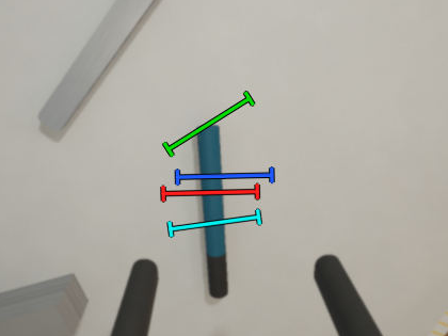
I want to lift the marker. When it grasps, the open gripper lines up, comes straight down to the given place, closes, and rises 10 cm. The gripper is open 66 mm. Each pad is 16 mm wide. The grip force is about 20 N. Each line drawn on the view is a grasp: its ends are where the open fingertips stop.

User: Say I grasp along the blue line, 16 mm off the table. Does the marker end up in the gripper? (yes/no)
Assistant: no
